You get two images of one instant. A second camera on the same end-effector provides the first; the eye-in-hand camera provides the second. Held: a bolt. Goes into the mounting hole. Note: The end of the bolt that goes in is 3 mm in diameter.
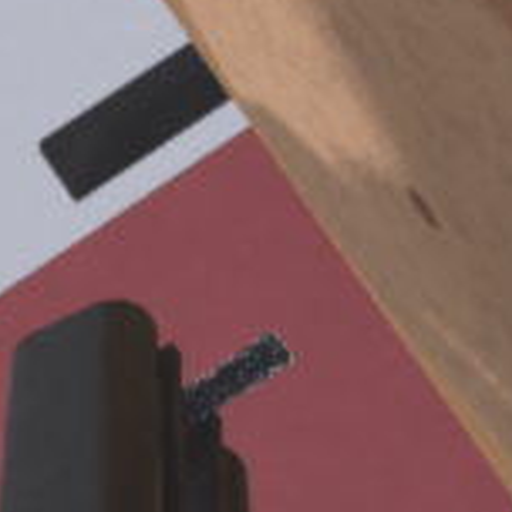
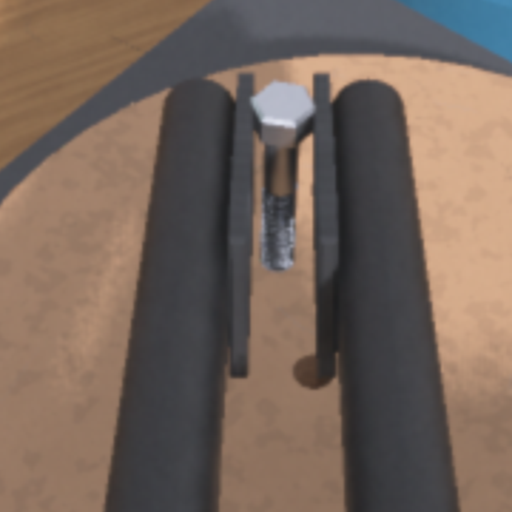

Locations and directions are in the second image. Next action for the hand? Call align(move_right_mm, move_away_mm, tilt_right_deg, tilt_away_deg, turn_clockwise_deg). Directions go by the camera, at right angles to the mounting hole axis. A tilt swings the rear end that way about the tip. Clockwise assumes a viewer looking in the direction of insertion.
align(3.4, -1.5, -1, 0, 0)
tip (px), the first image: (282, 344)
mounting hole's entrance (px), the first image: (423, 209)
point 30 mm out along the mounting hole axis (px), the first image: (79, 447)
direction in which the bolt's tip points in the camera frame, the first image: [0.83, -0.53, 0.16]
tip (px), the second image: (277, 259)
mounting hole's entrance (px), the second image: (313, 371)
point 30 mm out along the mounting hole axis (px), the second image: (321, 143)
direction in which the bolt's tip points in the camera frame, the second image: [-0.02, 0.75, 0.66]
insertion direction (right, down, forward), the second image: [0.00, 0.75, 0.66]
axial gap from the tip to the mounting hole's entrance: 13.7 mm
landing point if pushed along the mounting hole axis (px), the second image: (275, 357)
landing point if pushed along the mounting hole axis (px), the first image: (434, 239)
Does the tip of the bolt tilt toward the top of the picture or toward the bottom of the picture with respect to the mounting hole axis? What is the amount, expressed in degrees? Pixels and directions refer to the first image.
1.0° down
